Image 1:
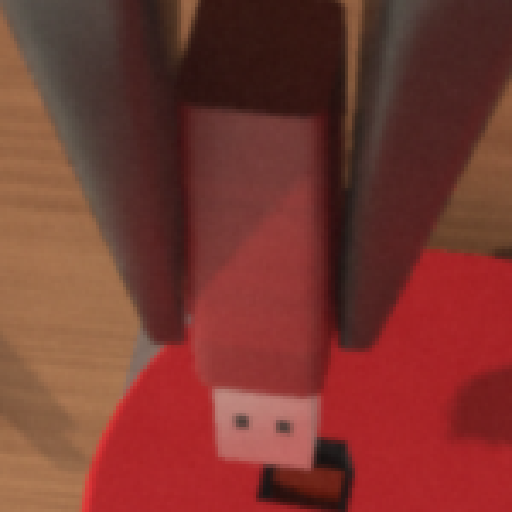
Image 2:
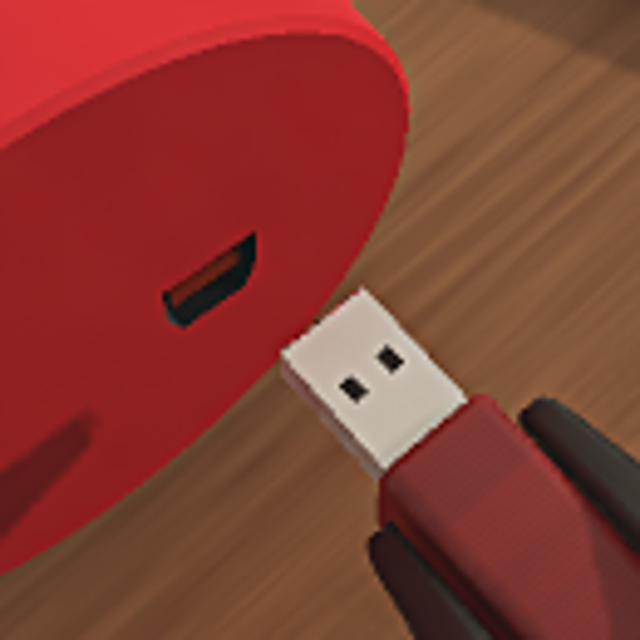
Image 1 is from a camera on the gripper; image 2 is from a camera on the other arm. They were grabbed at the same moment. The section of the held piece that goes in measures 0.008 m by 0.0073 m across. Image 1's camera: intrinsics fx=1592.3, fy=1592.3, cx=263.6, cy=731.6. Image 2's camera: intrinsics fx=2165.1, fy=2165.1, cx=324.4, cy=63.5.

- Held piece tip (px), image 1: [271, 430]
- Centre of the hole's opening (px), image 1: [308, 471]
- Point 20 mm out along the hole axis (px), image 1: [320, 341]
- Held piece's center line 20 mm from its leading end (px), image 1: [267, 270]
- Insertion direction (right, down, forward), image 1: [-0.02, 0.38, 0.93]
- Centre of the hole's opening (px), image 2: [211, 285]
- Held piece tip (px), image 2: [319, 336]
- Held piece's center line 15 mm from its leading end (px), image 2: [455, 484]
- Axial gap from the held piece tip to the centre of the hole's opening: 9 mm
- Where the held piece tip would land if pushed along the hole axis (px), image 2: [245, 247]
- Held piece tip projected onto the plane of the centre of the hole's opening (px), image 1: [268, 486]

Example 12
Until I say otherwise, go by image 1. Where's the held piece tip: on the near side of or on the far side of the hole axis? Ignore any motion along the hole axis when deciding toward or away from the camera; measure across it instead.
Near side

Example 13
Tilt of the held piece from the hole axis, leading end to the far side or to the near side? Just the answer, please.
Near side

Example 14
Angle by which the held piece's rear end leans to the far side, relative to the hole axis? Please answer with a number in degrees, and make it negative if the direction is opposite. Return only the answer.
+4

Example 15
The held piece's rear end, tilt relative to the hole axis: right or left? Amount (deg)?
3° left

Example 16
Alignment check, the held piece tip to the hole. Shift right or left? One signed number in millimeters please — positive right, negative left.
+4

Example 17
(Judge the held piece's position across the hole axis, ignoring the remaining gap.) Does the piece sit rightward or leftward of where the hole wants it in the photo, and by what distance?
Leftward, 4 mm

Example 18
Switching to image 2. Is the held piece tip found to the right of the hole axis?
Yes

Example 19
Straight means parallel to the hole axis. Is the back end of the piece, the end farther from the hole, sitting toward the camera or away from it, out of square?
Away from it

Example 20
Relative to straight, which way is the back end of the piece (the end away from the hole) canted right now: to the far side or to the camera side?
Far side
